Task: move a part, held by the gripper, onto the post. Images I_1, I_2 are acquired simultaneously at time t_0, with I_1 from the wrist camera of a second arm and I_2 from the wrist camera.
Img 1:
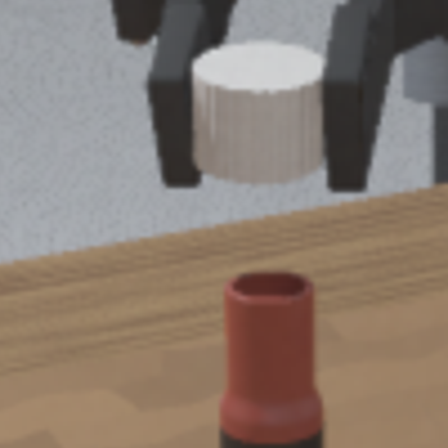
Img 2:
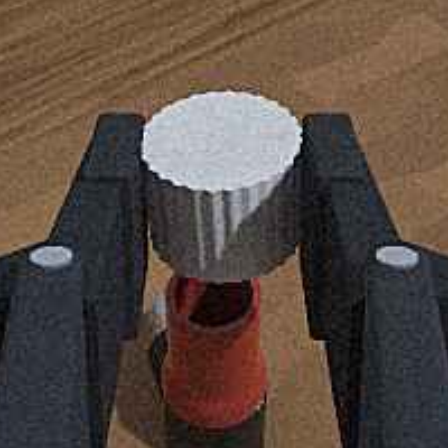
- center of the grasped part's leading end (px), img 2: (226, 228)
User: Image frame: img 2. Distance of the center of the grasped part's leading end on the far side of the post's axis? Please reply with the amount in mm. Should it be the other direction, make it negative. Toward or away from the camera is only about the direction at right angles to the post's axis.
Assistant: -4.8
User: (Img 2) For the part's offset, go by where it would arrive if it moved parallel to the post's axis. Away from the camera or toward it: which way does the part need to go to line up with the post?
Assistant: away
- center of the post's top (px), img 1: (269, 285)
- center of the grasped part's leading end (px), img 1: (258, 157)
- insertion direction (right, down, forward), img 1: [0.05, 0.93, 0.36]
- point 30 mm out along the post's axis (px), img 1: (266, 127)
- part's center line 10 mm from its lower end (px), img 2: (223, 179)
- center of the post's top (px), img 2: (213, 293)
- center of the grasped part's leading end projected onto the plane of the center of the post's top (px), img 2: (226, 316)
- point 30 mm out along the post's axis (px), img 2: (212, 175)
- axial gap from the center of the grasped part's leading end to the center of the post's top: 23.0 mm
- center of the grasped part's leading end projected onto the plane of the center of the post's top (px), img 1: (261, 275)
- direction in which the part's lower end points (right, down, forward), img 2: [0.05, 0.79, 0.60]
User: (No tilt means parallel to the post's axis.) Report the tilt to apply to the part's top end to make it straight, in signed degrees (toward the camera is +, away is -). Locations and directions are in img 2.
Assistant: +8°
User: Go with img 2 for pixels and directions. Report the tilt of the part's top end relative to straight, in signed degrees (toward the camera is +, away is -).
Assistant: -8°
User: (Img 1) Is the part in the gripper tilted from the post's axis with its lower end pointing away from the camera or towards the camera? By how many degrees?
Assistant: 8° away
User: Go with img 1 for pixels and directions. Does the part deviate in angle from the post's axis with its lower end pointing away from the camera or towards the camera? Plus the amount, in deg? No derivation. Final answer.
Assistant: 8° away
